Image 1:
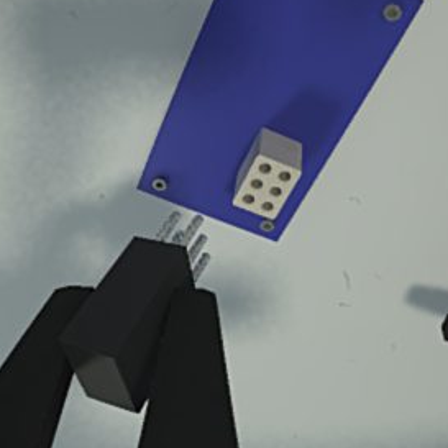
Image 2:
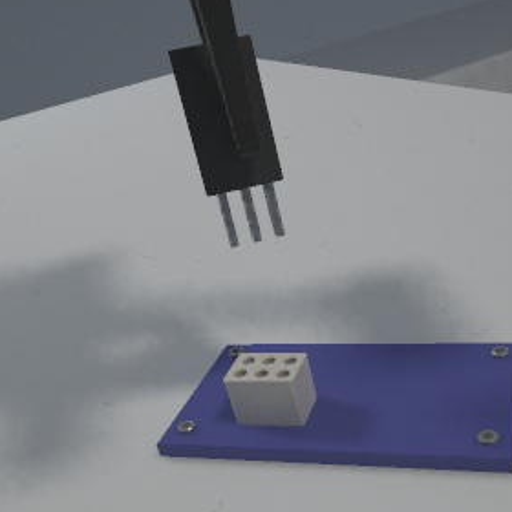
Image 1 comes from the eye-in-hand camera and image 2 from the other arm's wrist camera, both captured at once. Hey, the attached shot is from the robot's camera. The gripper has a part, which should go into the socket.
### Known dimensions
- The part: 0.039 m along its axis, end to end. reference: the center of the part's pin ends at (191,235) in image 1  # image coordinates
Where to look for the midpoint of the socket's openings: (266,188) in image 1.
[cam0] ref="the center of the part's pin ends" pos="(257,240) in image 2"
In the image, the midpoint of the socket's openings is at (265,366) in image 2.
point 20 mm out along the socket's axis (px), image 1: (260,243)
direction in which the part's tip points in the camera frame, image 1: [0.30, -0.54, 0.79]
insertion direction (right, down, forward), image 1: [0.03, -0.56, 0.83]
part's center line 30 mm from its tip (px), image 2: (220,94)
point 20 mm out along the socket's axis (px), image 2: (243,285)
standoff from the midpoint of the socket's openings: 0.0235 m
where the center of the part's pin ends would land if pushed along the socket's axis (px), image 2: (280,331)
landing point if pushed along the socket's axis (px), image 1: (207,170)

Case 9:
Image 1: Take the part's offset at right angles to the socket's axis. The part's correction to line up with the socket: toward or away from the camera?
Away

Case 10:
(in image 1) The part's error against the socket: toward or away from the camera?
Toward

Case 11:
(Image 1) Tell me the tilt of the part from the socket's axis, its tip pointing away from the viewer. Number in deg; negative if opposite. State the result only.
-3

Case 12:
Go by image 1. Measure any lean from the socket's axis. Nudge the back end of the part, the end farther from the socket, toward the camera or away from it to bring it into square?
Toward the camera

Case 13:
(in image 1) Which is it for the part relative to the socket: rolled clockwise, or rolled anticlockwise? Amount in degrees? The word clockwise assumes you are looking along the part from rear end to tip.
anticlockwise, 29°

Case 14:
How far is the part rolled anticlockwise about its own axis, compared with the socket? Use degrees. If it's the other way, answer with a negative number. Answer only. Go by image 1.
29

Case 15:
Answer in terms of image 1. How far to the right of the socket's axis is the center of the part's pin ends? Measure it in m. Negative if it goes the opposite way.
-0.0146

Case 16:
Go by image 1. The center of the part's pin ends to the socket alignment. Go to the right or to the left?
right

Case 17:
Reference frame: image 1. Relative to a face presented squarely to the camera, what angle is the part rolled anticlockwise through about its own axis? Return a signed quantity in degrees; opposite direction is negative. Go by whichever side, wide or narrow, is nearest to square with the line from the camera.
33

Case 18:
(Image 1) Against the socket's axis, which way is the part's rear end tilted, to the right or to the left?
left

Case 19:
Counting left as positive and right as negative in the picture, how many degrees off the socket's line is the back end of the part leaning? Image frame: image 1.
15°

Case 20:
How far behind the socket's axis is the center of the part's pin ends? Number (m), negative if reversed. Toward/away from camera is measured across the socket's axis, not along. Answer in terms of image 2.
0.0138

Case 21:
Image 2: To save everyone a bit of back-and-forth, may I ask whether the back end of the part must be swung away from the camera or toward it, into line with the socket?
Toward
